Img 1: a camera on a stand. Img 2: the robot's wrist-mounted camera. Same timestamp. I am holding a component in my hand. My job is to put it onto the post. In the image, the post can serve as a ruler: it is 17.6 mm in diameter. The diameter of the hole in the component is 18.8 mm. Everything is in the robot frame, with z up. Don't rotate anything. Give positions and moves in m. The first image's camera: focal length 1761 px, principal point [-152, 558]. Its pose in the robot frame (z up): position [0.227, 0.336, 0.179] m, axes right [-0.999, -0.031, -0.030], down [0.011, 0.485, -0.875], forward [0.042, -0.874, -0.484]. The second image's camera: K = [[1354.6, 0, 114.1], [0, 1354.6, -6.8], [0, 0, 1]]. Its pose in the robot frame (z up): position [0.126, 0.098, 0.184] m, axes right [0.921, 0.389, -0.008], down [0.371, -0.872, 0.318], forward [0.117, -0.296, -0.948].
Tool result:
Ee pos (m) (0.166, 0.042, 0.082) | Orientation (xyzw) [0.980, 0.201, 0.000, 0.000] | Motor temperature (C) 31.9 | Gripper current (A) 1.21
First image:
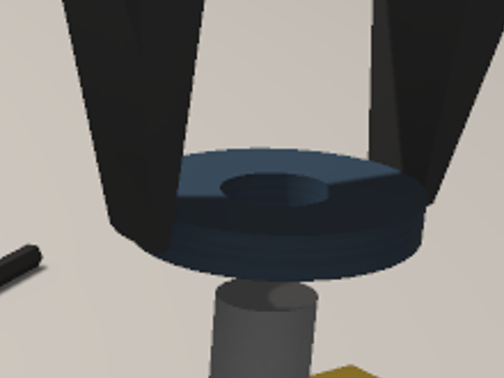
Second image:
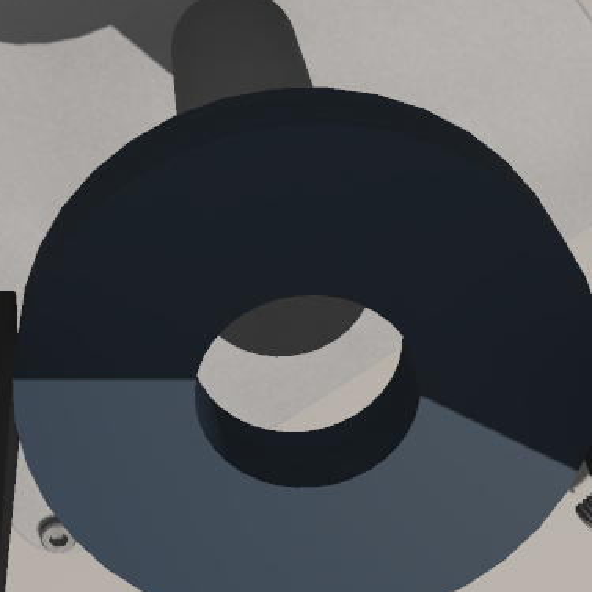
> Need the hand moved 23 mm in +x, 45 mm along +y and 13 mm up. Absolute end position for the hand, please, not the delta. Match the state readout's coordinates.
(0.189, 0.087, 0.095)
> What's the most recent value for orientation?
[0.980, 0.201, 0.000, 0.000]
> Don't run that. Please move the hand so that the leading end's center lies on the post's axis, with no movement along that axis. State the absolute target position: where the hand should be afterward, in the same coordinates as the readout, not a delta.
(0.166, 0.042, 0.082)
